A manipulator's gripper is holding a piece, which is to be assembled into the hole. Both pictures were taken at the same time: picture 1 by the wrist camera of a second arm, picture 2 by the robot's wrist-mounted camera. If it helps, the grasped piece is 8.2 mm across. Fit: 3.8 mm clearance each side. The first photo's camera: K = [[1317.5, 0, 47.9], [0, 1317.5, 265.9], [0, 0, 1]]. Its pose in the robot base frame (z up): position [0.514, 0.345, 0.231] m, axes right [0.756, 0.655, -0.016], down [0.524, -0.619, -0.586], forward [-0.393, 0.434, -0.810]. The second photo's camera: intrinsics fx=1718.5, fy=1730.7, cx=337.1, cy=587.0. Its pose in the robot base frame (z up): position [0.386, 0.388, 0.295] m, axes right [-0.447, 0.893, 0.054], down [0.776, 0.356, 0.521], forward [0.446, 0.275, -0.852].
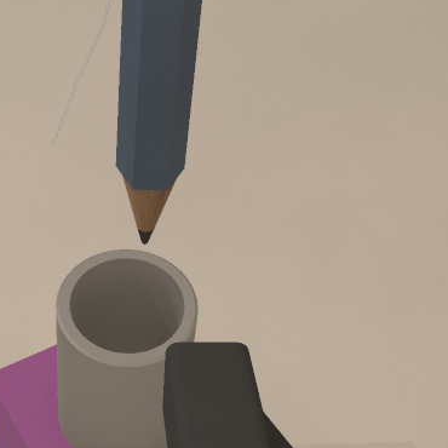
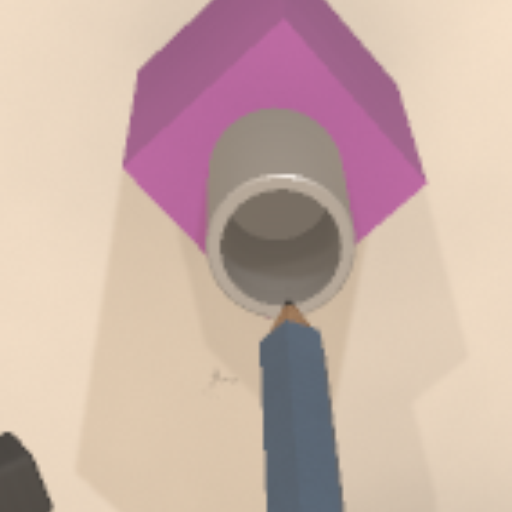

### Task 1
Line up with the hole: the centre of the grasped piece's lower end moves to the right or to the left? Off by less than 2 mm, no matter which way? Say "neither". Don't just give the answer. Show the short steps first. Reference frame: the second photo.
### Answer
Leading end at (289, 303), hole at (281, 248)
Gap along the axis ≈ 14.1 mm
Pushed straight in, it lands at (285, 261)
Its miss has a component of 3.7 px to the right
Scale that way ≈ 7.7 px/mm
Offset = 3.7 / 7.7 = 0.5 mm
So: neither

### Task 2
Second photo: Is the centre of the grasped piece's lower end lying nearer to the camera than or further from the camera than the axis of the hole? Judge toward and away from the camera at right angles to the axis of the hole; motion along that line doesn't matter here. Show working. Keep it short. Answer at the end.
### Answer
The second photo: leading end at (289, 303), hole at (281, 248)
The first photo: leading end at (144, 241), hole at (126, 304)
Let g be the gap along the axis, d the offset away from the second photo's camera, and s the offset to the right in the second photo
s ≈ 0.5 mm
In the second photo it looks 6.6 mm out along the axis: 0.35 g + 0.94 d = 6.6
In the first photo it looks 8.2 mm out along the axis: 0.56 g - 0.09 d + 0.82 s = 8.2
Solving: g = 14.2 mm, d = 1.7 mm
So: further

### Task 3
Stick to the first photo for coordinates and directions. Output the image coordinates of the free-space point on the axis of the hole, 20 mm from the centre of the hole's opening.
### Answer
(132, 214)

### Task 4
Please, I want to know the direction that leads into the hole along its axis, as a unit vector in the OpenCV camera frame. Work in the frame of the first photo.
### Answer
[0.02, 0.59, 0.81]

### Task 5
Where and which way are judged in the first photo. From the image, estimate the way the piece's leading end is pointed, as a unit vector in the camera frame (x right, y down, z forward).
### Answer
[0.02, 0.59, 0.81]

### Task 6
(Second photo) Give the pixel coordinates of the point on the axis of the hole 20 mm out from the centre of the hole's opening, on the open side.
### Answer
(285, 308)

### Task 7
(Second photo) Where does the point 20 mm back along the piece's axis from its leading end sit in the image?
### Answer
(294, 370)

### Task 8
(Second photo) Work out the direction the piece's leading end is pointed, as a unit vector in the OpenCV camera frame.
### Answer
[-0.06, -0.52, 0.85]

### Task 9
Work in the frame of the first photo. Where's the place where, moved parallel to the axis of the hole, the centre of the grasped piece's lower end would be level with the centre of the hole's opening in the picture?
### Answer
(140, 303)
